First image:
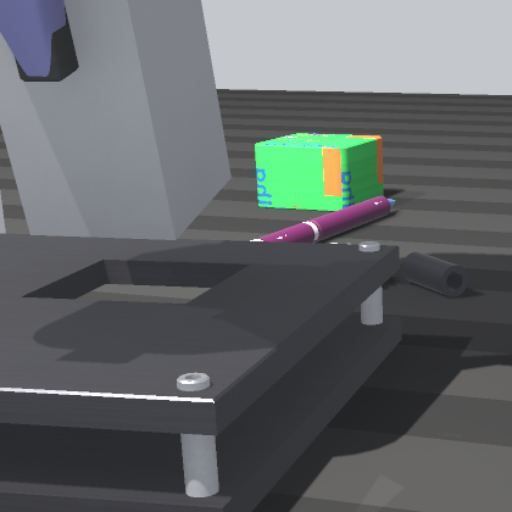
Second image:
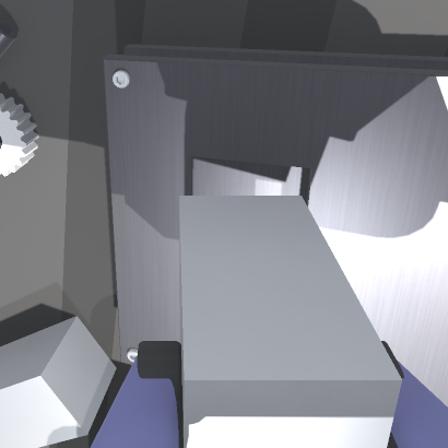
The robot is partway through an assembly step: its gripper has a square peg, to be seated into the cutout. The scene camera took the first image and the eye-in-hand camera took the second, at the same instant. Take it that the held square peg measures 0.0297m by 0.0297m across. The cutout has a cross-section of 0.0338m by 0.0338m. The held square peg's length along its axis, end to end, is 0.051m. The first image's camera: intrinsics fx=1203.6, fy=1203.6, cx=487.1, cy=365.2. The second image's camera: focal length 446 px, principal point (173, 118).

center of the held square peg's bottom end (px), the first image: (135, 205)
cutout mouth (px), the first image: (141, 279)
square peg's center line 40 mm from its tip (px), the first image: (90, 3)
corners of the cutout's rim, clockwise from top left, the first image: (20, 297), (103, 259), (250, 264), (185, 303)
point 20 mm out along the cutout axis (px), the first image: (132, 181)
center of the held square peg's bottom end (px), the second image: (237, 247)
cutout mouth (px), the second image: (244, 215)
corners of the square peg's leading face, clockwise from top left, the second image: (179, 195), (301, 195), (290, 294), (178, 294)
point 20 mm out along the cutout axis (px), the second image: (236, 258)
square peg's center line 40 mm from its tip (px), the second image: (269, 389)
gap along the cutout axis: 0.015 m
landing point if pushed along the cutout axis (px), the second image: (243, 215)
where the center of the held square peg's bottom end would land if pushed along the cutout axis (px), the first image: (142, 279)
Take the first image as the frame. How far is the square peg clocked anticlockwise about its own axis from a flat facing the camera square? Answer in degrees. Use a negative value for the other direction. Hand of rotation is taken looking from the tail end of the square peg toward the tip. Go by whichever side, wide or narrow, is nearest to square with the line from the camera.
-29
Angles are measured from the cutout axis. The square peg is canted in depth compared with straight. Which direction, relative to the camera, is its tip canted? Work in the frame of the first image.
Away from the camera
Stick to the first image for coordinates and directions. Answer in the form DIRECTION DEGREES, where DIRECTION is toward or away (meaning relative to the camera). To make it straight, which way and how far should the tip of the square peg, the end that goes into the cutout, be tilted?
toward 13
